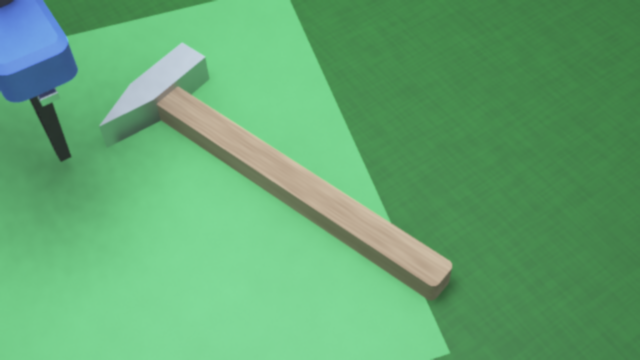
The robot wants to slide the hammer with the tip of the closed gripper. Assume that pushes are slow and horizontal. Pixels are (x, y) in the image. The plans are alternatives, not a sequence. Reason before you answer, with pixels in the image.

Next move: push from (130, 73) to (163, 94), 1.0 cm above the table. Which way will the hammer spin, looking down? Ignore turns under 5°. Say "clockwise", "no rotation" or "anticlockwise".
Center of mass: (178, 103)
The line of the push goes through the center of mass.
That leaves almost no lever to turn it.
Answer: no rotation

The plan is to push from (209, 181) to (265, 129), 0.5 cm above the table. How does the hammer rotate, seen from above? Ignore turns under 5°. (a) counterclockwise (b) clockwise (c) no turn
Center of mass: (178, 103)
Looking along the push, its line passes 6.5 cm right of the center of mass.
Pushing on the right turns it counterclockwise.
Answer: a

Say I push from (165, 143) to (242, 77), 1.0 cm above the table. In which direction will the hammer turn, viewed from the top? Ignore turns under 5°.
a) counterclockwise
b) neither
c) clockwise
Center of mass: (178, 103)
Looking along the push, its line passes 1.9 cm right of the center of mass.
Pushing on the right turns it counterclockwise.
Answer: a

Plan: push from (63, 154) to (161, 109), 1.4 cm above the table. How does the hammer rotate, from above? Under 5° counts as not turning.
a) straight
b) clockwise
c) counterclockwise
Center of mass: (178, 103)
The line of the push goes through the center of mass.
That leaves almost no lever to turn it.
Answer: a

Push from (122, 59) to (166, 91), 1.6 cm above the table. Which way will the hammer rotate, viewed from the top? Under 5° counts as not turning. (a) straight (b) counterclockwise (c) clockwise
Center of mass: (178, 103)
The line of the push goes through the center of mass.
That leaves almost no lever to turn it.
Answer: a

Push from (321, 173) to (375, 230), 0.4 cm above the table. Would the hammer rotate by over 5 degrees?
Center of mass: (178, 103)
Looking along the push, its line passes 4.9 cm left of the center of mass.
The fingertip meets that side 76° from head-on, so it slides along it, and the force ends up near the center of mass.
Answer: No.

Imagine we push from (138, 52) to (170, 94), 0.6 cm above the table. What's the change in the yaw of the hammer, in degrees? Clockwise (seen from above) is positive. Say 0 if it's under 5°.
Center of mass: (178, 103)
Looking along the push, its line passes 0.1 cm left of the center of mass.
That leaves almost no lever to turn it.
Answer: 0
